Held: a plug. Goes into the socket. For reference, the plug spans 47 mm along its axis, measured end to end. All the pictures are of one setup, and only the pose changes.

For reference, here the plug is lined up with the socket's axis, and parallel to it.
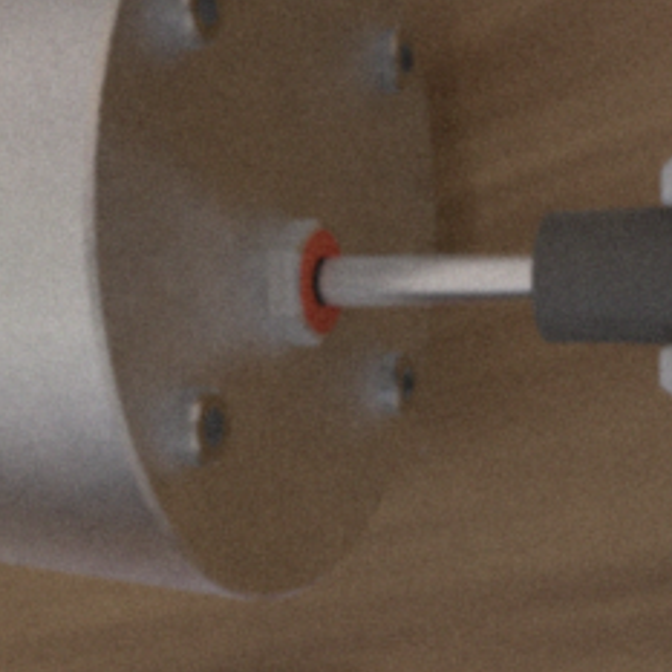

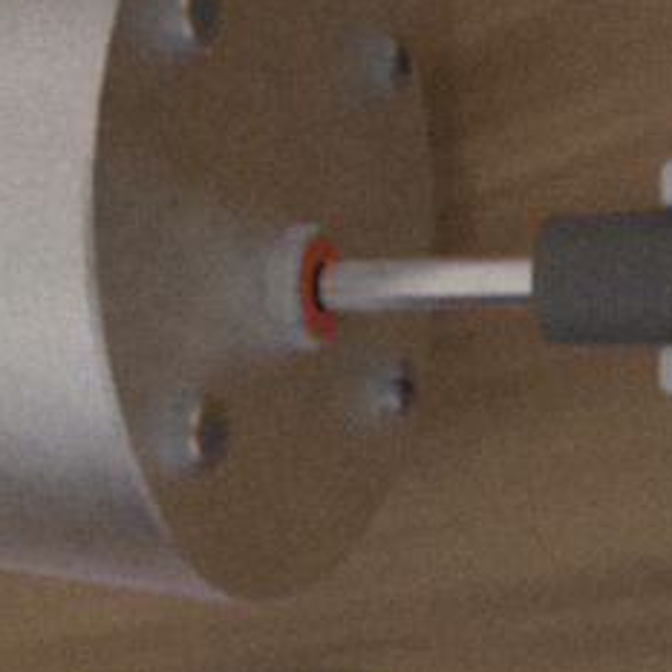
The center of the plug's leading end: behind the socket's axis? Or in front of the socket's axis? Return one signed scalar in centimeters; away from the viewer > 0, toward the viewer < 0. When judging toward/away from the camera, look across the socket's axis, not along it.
0.01
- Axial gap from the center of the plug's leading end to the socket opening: 0.02 cm

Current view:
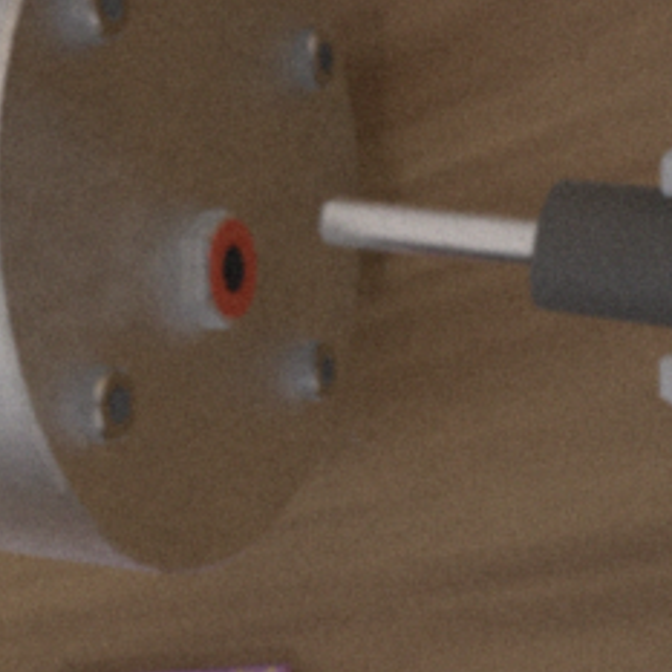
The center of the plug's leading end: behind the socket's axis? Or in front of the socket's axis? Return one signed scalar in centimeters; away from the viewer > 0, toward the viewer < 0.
0.05
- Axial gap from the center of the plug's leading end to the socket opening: 0.84 cm

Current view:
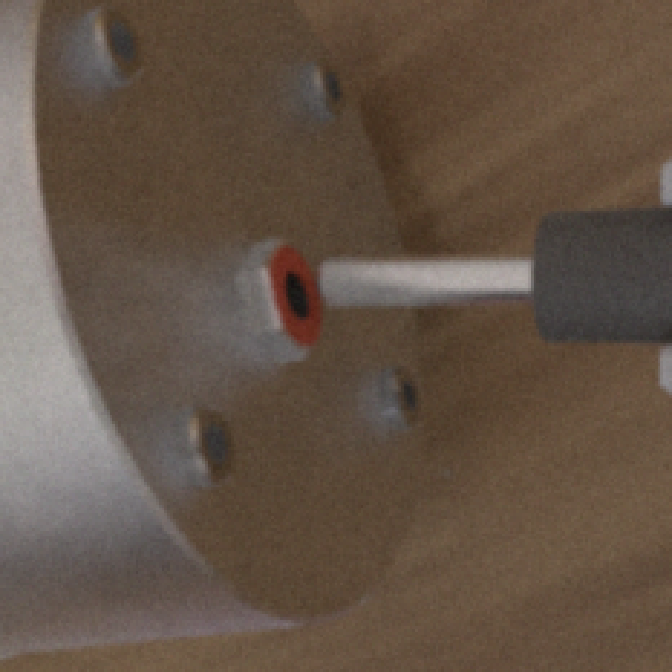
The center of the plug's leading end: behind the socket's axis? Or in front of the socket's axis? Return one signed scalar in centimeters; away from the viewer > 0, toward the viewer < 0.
0.11
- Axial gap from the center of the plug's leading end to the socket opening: 0.22 cm

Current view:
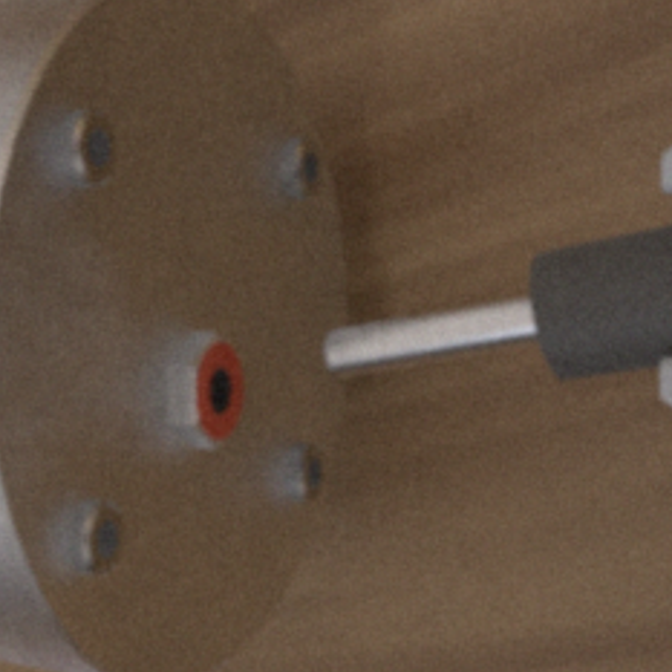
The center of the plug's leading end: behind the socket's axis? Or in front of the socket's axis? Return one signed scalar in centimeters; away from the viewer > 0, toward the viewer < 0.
-0.01
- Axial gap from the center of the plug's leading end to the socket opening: 1.04 cm

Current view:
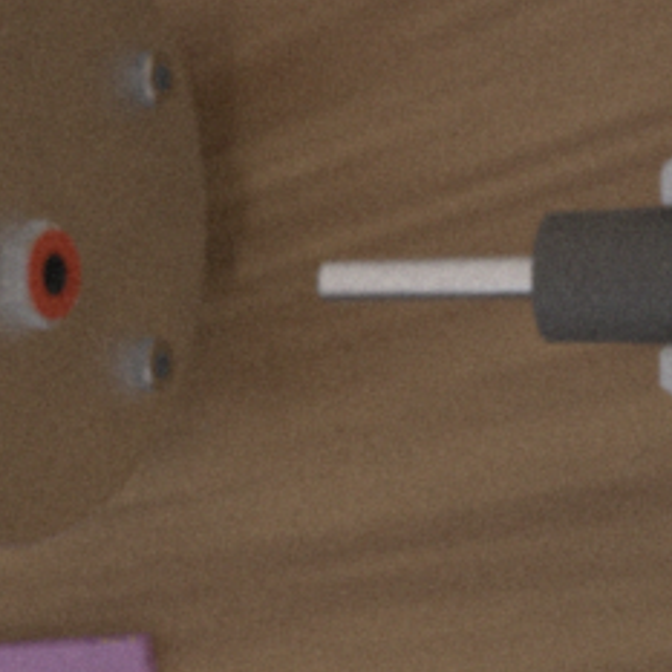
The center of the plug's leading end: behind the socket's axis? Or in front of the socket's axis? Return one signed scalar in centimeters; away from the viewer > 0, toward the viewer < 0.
0.09
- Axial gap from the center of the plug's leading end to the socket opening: 2.72 cm

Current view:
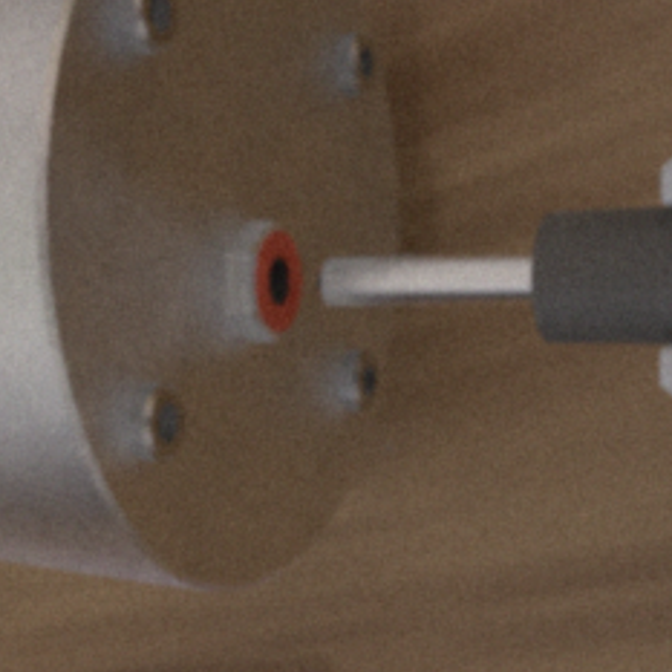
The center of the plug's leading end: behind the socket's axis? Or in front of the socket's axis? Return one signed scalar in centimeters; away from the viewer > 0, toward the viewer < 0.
0.01
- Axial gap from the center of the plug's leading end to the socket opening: 0.41 cm
